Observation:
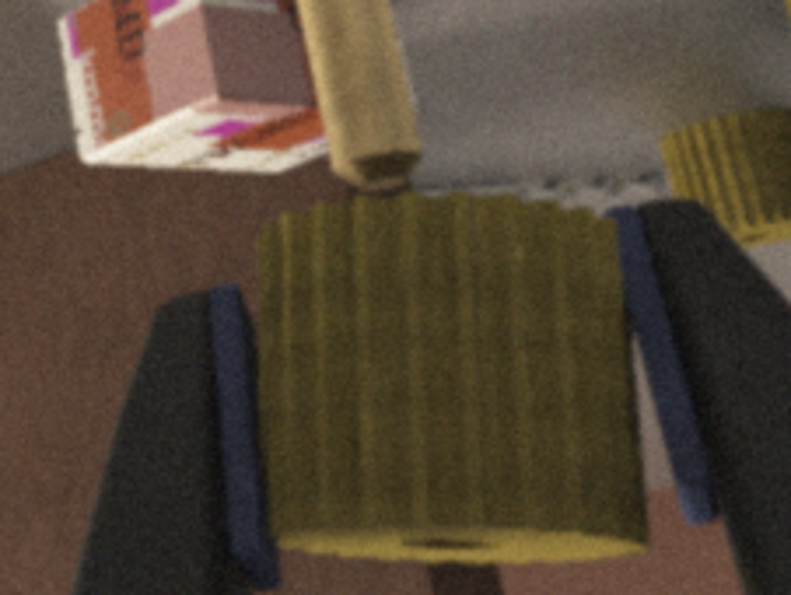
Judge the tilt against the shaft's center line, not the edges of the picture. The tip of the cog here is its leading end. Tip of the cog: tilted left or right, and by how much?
Right by 9.9°
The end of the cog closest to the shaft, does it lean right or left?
It leans right.
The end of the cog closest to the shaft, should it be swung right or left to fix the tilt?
It should be swung left.
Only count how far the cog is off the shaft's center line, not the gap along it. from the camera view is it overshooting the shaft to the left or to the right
to the right
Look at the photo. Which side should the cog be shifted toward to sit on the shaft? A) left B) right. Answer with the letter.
A
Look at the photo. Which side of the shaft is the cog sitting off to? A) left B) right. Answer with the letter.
B
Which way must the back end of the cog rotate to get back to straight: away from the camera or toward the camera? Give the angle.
Away from the camera, 3.7°
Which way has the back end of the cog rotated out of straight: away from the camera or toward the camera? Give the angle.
Toward the camera, 3.7°
